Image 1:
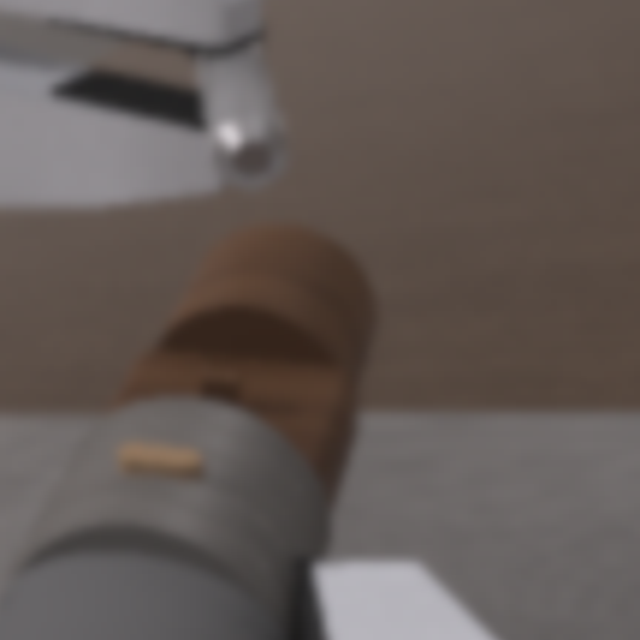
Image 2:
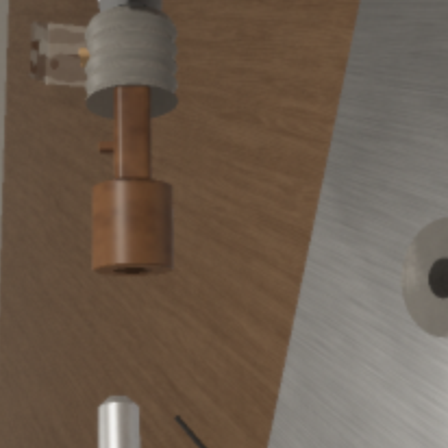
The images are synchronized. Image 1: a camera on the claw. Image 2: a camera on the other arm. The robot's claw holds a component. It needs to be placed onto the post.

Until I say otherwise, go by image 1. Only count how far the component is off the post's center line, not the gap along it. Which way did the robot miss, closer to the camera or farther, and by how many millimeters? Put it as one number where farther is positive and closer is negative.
+3.7 mm
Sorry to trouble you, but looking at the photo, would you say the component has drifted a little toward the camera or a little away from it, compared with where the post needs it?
away
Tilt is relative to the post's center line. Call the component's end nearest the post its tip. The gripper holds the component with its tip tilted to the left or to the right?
The tip is tilted to the right.
